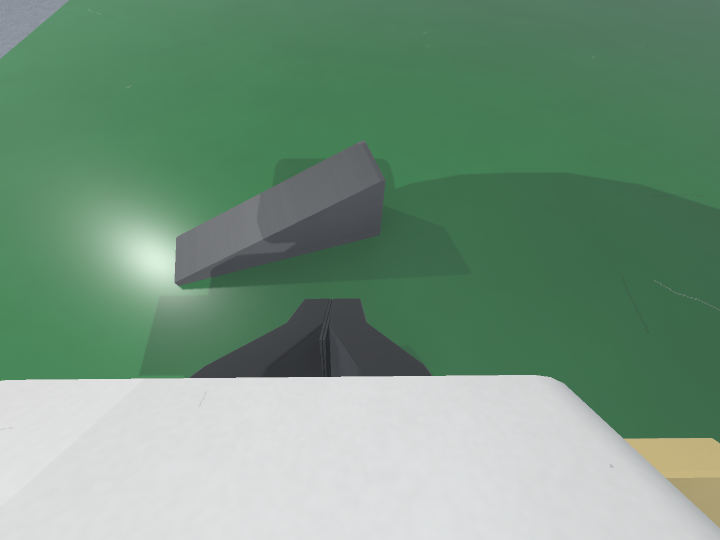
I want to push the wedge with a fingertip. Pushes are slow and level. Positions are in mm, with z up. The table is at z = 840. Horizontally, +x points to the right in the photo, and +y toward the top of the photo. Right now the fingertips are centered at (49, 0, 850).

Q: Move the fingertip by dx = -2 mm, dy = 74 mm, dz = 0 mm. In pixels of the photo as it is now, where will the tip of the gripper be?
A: (337, 185)

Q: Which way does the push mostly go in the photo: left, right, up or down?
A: up

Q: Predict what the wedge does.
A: It slides, and turns counterclockwise by about 35° (seen from above).
